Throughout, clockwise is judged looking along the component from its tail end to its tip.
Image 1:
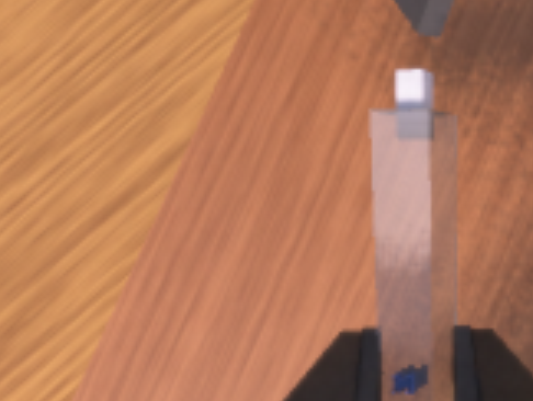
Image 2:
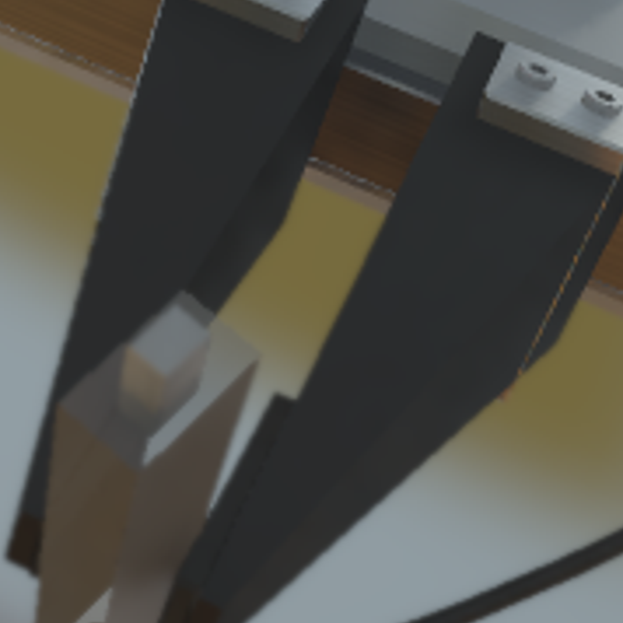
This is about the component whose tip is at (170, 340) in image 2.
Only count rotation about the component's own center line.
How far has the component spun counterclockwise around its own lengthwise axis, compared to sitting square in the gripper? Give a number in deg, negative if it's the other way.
+17
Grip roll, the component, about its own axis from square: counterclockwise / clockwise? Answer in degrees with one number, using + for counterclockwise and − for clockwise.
+17
